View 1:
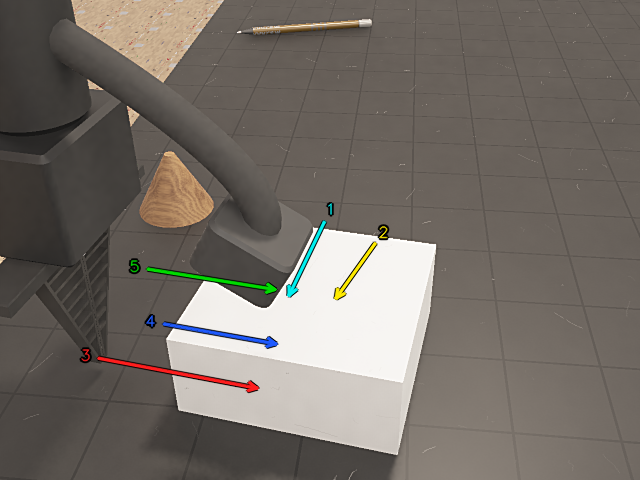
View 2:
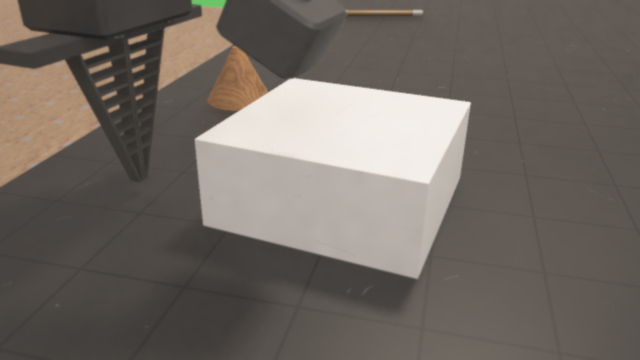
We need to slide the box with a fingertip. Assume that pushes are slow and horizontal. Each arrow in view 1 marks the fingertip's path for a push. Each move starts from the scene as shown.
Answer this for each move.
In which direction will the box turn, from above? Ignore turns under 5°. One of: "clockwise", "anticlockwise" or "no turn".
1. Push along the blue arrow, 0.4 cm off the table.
no turn
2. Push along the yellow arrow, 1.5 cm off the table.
no turn
